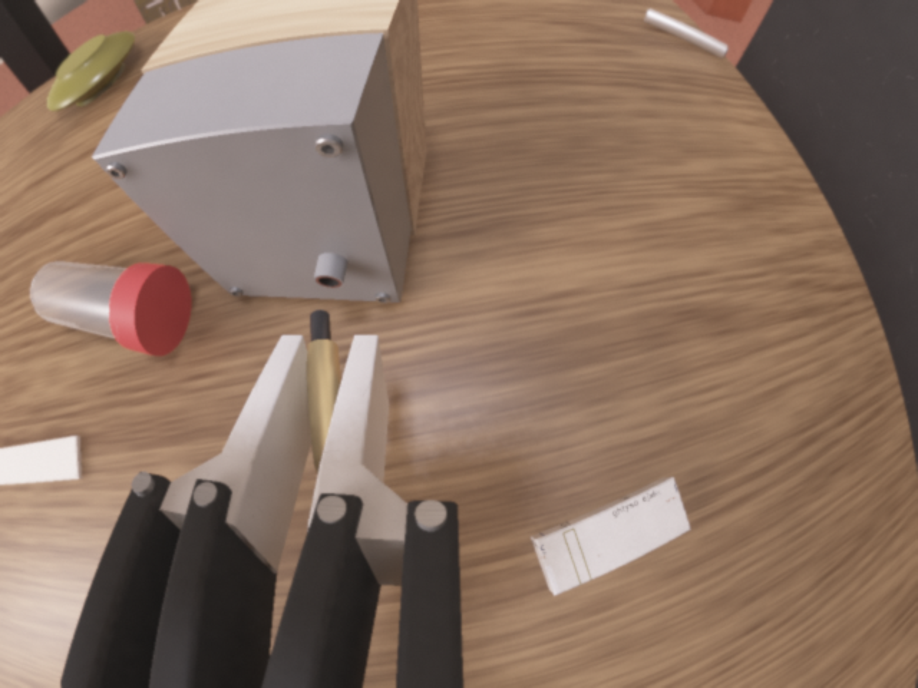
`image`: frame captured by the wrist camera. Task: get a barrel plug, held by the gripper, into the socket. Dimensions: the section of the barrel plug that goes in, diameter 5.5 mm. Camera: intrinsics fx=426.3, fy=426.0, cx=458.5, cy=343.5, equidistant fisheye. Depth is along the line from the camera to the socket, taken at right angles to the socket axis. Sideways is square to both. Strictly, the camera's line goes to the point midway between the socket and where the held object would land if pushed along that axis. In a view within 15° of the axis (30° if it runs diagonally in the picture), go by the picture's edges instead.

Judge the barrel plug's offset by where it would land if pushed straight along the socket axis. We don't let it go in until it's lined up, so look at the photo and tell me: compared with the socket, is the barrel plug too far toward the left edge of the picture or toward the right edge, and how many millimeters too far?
Toward the left edge, 1 mm

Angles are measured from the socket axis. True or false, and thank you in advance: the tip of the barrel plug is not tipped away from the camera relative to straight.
False

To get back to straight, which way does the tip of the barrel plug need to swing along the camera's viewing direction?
Toward the camera

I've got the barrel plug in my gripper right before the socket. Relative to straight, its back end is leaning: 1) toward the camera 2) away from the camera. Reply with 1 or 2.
1

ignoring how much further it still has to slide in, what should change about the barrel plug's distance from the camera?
make it farther

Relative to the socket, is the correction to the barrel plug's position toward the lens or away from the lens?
Away from the lens

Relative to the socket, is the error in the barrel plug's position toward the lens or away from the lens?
Toward the lens

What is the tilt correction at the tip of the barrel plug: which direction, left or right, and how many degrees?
Right, 11°

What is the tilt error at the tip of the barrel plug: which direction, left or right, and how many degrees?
Left, 11°

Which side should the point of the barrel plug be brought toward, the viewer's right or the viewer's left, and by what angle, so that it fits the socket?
The viewer's right, 11°
